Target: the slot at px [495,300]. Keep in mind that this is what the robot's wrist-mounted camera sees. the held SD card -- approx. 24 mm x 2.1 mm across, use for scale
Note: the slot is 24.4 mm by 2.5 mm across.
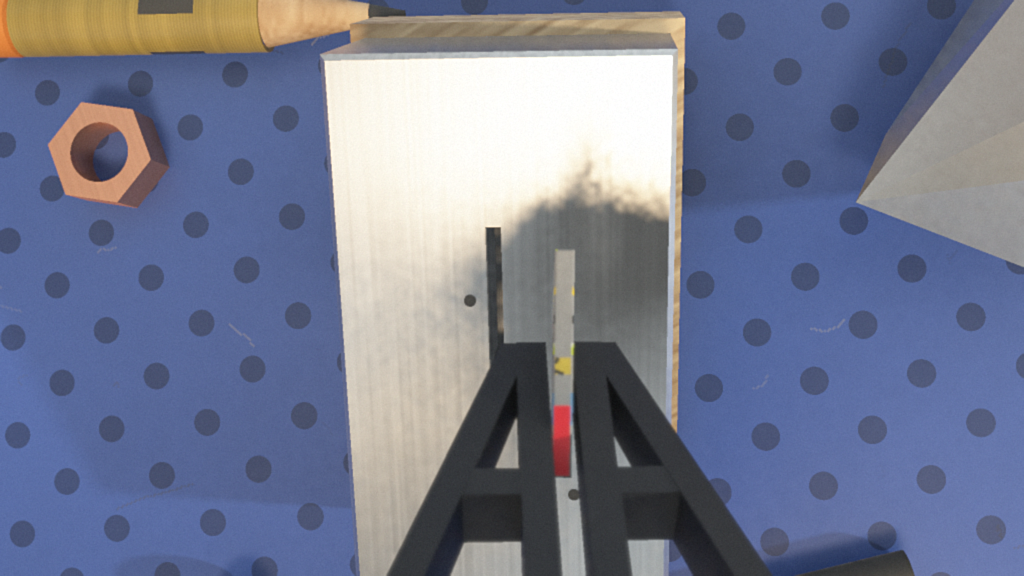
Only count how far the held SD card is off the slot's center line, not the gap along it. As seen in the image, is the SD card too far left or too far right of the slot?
Too far right
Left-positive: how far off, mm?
-12 mm
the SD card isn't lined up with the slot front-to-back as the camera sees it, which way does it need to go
back, away from the camera
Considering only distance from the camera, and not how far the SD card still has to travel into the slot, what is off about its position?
It is too close to the camera
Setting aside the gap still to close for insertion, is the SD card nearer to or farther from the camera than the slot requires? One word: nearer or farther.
nearer
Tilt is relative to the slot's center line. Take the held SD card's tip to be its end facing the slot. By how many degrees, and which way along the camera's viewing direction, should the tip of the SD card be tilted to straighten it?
22° toward the camera
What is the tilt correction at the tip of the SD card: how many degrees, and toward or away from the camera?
22° toward the camera
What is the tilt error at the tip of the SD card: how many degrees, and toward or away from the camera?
22° away from the camera
